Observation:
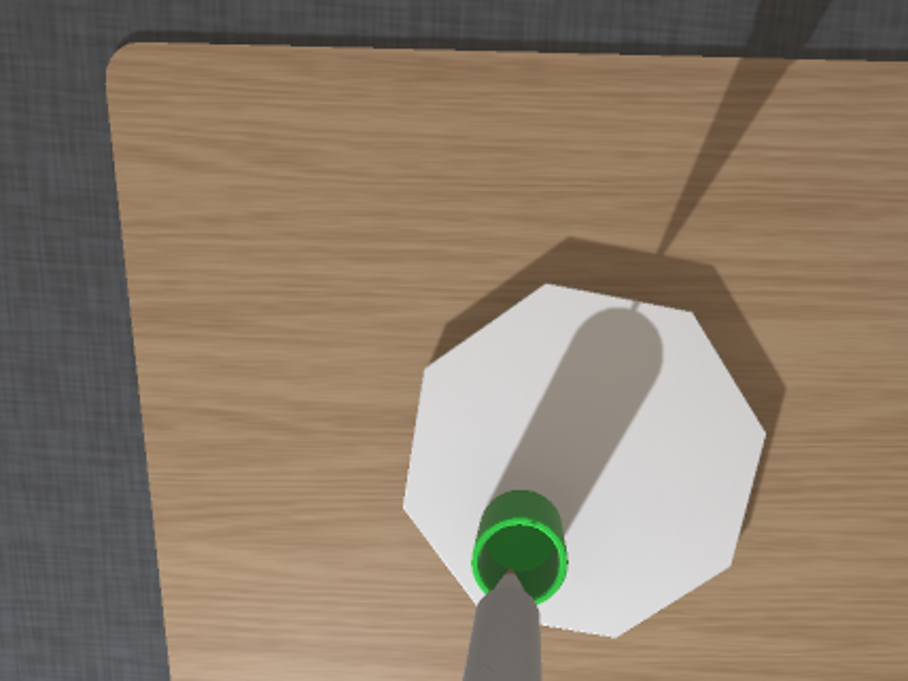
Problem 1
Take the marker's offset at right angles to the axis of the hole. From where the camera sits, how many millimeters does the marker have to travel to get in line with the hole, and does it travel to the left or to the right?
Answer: 2 mm, to the right
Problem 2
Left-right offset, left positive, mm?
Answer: 2 mm
